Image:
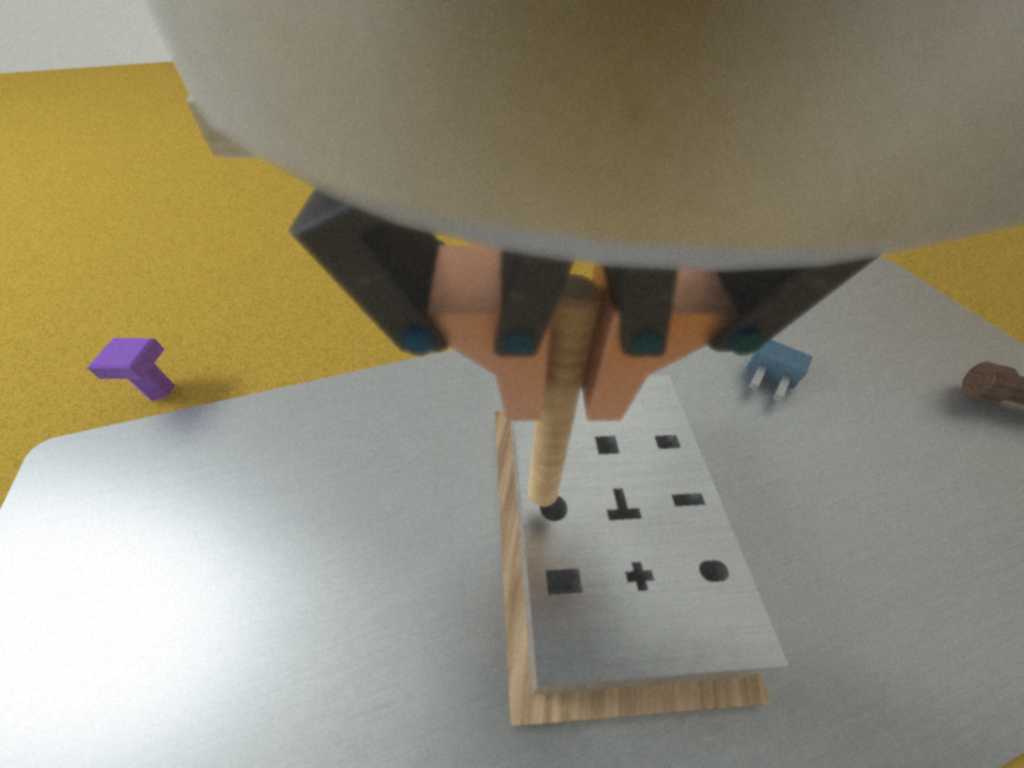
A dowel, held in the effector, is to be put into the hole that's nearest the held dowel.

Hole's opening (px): (553, 507)
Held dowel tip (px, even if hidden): (542, 493)
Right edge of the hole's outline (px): (567, 510)
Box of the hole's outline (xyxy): [539, 494, 567, 521]
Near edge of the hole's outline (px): (551, 521)
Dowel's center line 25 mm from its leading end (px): (549, 451)
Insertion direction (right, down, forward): [-0.01, 0.64, 0.76]
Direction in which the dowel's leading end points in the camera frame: [-0.01, 0.64, 0.76]
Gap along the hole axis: 12 mm
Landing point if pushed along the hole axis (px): (540, 510)

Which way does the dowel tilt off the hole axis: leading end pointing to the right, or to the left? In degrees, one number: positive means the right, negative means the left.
0

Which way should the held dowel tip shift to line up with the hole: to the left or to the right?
Right

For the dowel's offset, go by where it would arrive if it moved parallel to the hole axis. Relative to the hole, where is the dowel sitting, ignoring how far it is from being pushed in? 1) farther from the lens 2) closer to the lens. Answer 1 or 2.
2
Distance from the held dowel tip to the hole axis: 5 mm
